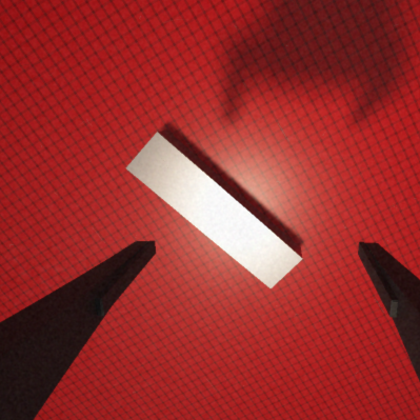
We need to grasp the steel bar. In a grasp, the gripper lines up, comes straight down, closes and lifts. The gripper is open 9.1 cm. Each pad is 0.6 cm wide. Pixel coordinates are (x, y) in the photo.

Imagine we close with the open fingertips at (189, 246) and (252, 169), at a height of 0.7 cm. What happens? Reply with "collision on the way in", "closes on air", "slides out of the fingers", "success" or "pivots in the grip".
success
